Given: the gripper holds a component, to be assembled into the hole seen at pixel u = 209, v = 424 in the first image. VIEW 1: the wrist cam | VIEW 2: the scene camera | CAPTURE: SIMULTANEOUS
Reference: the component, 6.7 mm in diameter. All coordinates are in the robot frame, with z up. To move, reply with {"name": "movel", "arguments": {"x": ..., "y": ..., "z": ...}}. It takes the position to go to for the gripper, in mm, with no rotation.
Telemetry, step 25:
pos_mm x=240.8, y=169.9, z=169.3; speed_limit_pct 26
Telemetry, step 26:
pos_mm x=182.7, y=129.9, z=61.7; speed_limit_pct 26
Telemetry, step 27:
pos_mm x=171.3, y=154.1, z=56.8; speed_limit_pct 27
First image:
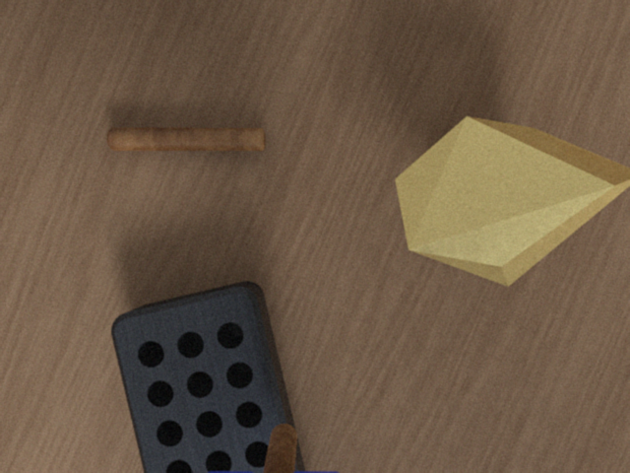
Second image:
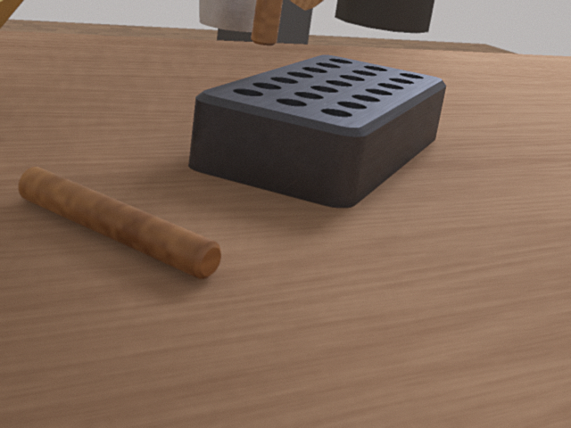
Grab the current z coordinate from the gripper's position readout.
56.8 mm

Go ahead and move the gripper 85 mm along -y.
{"name": "movel", "arguments": {"x": 171.3, "y": 69.1, "z": 56.8}}

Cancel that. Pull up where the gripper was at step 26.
x=182.7, y=129.9, z=61.7
